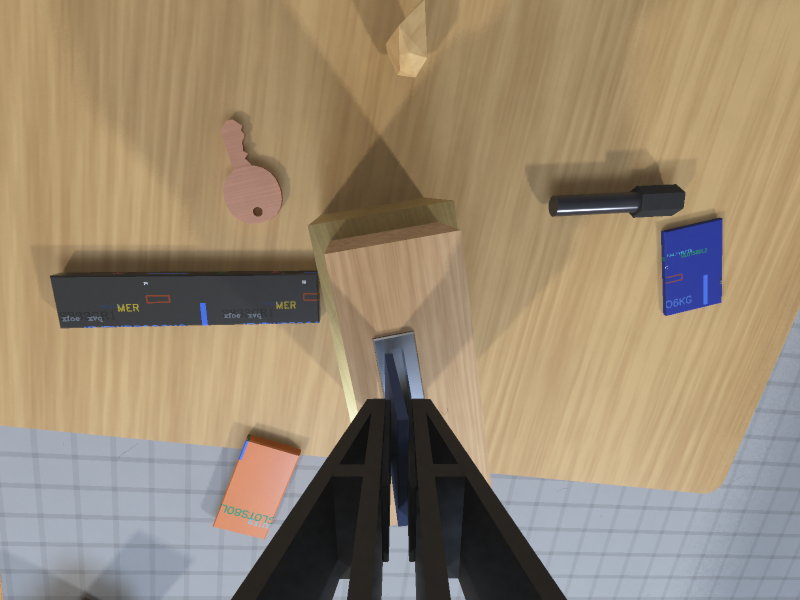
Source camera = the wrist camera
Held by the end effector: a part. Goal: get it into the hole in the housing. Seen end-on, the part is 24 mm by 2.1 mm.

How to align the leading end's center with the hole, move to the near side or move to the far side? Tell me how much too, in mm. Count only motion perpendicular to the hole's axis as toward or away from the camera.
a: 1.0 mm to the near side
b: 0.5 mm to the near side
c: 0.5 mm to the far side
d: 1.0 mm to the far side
d

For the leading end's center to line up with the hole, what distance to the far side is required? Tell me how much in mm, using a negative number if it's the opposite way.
1.0

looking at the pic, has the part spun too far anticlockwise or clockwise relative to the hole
clockwise

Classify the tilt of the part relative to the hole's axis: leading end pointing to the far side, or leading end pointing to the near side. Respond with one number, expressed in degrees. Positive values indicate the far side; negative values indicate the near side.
0.0

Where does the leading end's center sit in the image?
[388, 395]

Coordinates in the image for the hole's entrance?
[403, 392]

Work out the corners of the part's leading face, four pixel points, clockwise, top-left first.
[384, 353], [392, 353], [393, 434], [385, 435]

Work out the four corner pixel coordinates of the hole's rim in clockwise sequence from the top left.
[388, 350], [403, 347], [417, 431], [404, 434]

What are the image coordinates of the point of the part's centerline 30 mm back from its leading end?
[402, 468]

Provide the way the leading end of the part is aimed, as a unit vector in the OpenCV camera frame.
[-0.11, -0.26, 0.96]

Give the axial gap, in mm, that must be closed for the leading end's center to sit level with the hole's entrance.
1.8 mm

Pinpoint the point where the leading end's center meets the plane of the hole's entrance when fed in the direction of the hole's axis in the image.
[388, 392]

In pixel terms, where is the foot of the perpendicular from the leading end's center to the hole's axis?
[404, 395]
